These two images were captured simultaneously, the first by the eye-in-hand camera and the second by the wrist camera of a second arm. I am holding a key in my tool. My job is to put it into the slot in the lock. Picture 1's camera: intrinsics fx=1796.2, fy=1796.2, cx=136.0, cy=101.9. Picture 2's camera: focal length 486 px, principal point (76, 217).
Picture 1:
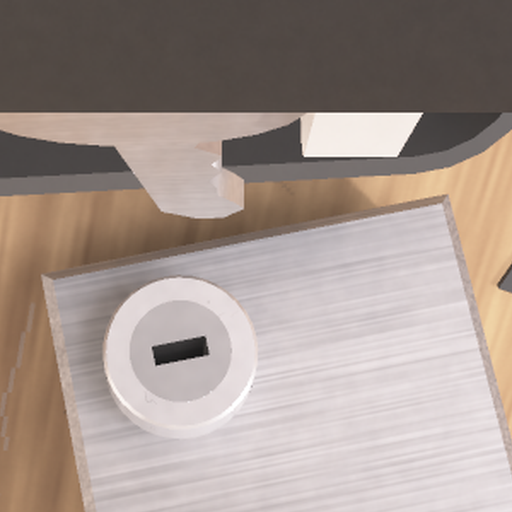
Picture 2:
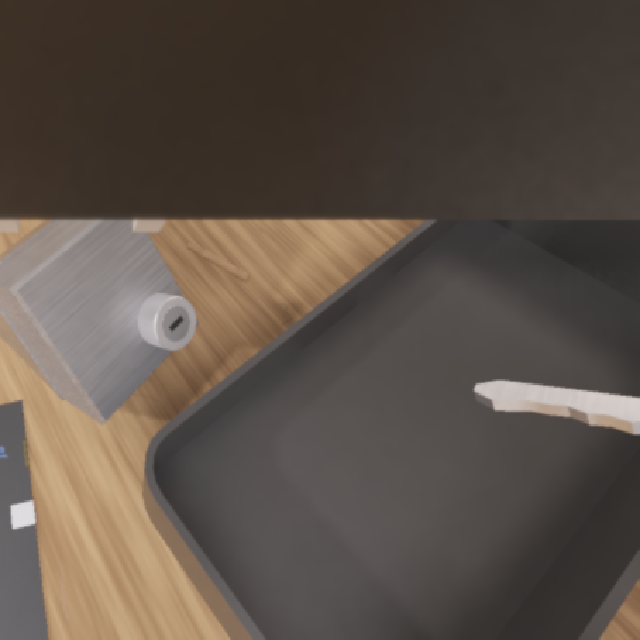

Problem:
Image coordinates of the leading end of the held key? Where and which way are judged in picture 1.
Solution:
(210, 203)

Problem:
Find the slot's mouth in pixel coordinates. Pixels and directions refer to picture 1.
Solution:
(180, 350)

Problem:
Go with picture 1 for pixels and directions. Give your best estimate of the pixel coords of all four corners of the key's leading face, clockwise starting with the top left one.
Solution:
(197, 190), (222, 189), (223, 217), (197, 218)

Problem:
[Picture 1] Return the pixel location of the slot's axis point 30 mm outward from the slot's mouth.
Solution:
(183, 303)

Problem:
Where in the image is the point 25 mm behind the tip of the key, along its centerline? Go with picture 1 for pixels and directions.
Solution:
(161, 119)

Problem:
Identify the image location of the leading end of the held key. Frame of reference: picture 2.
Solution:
(476, 392)

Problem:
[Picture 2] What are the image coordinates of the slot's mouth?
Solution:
(176, 323)

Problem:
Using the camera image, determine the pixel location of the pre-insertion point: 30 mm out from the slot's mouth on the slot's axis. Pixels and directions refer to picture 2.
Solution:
(244, 341)

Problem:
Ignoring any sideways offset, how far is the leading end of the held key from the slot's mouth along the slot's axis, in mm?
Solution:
87 mm

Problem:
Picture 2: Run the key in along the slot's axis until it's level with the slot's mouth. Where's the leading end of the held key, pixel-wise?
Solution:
(170, 315)

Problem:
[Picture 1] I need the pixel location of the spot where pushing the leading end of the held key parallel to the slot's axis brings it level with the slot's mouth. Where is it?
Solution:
(190, 381)

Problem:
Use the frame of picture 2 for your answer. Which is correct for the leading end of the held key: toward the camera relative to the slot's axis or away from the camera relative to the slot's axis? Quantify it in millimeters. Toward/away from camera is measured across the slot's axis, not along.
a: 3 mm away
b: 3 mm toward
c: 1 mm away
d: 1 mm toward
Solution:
b

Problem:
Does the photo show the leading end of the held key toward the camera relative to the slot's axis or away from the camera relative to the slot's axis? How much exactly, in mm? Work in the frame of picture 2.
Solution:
toward, 3 mm

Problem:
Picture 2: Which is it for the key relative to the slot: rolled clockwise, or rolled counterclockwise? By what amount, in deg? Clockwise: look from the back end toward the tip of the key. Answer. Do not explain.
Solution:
clockwise, 11 degrees

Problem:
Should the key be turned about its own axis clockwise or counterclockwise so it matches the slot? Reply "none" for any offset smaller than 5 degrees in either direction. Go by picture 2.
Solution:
counterclockwise

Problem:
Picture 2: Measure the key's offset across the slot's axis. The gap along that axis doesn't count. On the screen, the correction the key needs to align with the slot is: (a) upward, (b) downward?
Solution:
(b) downward

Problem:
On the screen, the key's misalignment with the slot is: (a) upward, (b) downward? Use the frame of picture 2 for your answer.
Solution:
(a) upward

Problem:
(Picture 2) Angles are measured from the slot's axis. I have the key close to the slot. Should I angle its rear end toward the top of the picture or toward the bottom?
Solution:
Bottom

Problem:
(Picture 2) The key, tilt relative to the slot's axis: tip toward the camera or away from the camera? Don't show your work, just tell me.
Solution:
toward
